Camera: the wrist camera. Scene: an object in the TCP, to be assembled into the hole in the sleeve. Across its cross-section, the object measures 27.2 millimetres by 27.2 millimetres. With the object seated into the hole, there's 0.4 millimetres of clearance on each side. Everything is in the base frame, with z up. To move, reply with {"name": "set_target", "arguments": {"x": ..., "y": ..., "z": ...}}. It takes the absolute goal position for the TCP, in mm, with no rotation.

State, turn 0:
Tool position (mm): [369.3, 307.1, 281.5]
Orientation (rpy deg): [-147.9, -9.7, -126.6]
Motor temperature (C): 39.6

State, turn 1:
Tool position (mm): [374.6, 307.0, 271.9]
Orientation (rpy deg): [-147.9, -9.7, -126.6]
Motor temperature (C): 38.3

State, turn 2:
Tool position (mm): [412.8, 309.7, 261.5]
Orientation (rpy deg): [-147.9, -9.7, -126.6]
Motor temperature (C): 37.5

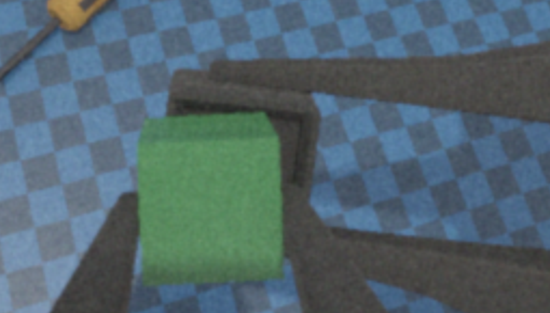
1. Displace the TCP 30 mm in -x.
{"name": "set_target", "arguments": {"x": 382.8, "y": 309.7, "z": 261.5}}
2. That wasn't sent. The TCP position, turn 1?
[374.6, 307.0, 271.9]
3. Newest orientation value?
[-147.9, -9.7, -126.6]
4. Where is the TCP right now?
[412.8, 309.7, 261.5]
